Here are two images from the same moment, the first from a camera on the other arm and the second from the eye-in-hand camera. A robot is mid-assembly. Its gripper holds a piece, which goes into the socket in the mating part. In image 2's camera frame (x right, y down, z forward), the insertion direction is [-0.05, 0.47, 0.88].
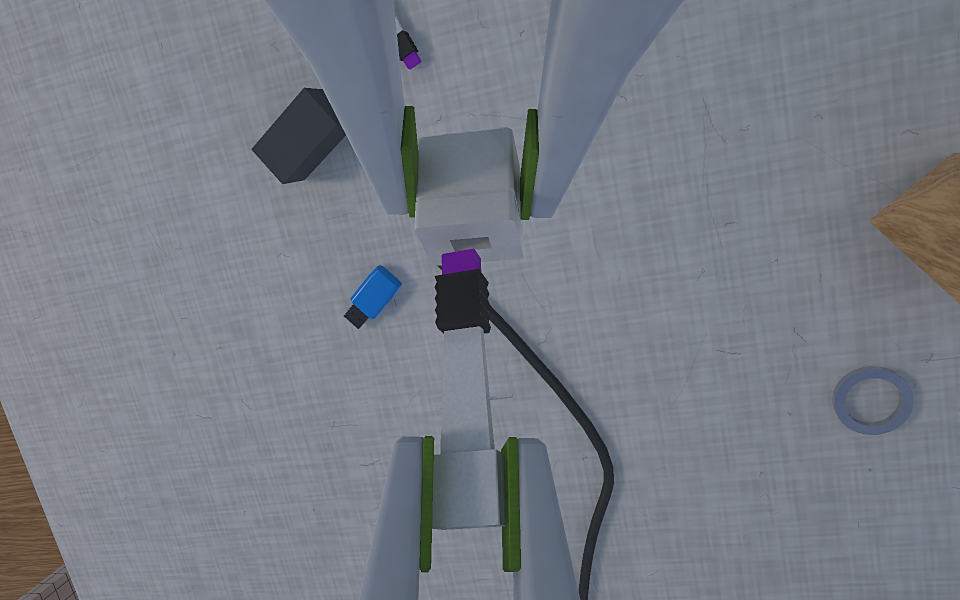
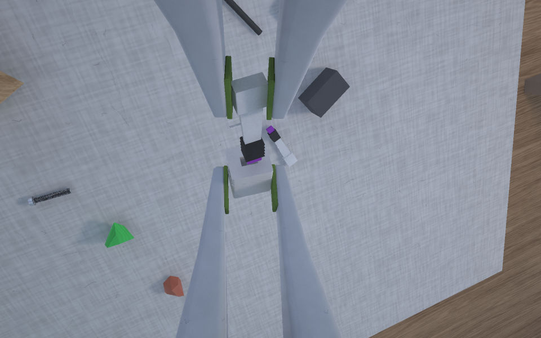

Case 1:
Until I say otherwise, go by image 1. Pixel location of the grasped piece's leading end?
(461, 255)
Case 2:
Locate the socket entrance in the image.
(471, 244)
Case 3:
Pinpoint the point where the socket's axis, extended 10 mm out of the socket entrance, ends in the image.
(471, 285)
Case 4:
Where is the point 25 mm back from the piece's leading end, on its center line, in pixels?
(464, 366)
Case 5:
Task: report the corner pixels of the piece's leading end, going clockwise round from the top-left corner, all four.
(441, 253), (474, 248), (480, 256), (448, 261)
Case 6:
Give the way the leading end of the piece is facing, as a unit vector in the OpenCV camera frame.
[-0.04, -0.93, 0.38]
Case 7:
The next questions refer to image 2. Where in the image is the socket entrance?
(248, 160)
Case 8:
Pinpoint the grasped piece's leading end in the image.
(253, 158)
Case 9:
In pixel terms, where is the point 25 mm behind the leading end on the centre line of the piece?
(251, 130)
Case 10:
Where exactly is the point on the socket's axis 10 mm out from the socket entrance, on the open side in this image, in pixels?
(248, 150)
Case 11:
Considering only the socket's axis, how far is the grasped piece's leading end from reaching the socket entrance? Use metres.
0.003 m
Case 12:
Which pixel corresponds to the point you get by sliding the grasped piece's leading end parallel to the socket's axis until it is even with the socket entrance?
(253, 162)
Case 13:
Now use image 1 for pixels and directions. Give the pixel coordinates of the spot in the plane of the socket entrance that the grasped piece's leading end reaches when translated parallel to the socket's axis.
(461, 241)
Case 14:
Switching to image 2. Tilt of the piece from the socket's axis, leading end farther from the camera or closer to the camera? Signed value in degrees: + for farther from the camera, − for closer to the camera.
-1
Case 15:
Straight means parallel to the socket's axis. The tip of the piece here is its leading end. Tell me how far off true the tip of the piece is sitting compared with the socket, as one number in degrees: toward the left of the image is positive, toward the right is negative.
-2°
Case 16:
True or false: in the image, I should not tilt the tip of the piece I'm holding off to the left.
False
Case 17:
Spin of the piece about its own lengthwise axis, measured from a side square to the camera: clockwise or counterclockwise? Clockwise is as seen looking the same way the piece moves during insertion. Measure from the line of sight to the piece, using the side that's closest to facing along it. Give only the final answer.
Counterclockwise
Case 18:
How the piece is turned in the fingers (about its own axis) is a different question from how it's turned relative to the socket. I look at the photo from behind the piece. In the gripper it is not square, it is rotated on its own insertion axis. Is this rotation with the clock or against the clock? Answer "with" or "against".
against
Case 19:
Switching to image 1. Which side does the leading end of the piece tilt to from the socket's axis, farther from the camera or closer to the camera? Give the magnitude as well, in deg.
1 deg closer
